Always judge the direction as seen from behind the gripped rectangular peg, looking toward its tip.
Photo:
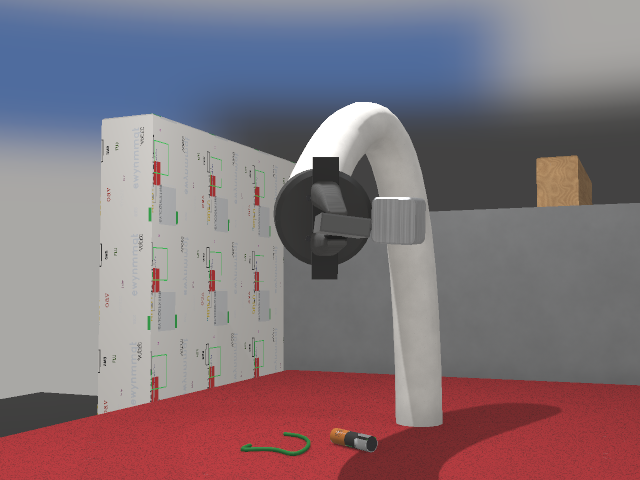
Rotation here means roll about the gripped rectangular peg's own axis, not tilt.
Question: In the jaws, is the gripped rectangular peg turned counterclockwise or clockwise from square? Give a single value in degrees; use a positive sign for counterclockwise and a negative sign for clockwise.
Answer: +7
